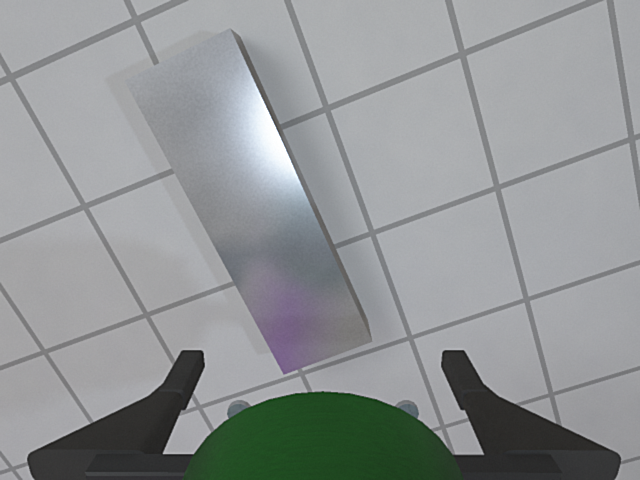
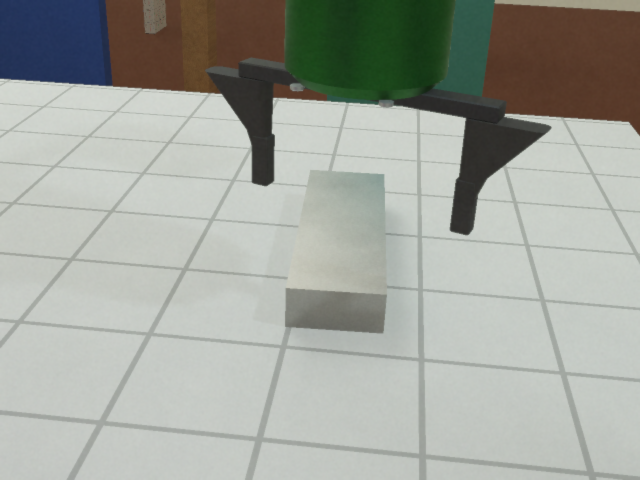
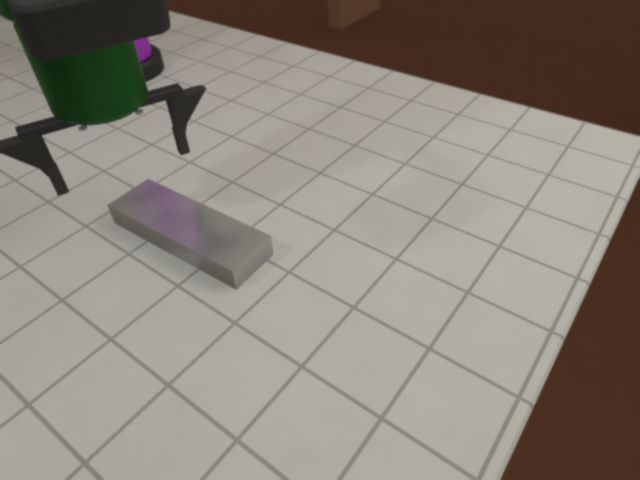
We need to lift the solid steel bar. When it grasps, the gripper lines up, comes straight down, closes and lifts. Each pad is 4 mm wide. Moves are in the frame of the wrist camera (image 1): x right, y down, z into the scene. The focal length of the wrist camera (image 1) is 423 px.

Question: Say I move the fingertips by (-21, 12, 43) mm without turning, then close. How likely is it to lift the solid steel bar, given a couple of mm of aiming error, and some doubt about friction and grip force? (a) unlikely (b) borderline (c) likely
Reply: a

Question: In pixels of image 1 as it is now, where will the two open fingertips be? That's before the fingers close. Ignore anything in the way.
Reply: (182, 358) and (363, 358)

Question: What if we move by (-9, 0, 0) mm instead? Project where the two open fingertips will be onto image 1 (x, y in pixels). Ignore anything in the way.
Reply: (177, 358) and (413, 358)

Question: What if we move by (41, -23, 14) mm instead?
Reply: (327, 285) and (542, 284)

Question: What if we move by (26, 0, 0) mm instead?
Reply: (284, 358) and (521, 358)

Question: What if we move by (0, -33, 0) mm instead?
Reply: (204, 258) and (441, 258)

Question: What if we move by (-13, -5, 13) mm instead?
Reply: (178, 336) and (395, 336)

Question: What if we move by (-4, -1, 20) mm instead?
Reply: (207, 341) and (414, 341)
